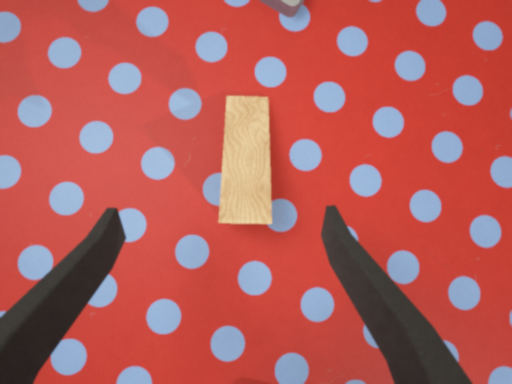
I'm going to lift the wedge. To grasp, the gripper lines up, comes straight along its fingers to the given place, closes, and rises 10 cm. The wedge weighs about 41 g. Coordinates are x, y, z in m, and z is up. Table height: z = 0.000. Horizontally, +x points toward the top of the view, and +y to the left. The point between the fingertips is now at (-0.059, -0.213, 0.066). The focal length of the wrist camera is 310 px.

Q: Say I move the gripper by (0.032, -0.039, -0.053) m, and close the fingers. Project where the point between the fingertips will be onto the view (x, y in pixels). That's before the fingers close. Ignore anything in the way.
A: (285, 174)

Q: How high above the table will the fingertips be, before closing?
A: 0.013 m

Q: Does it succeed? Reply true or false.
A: true
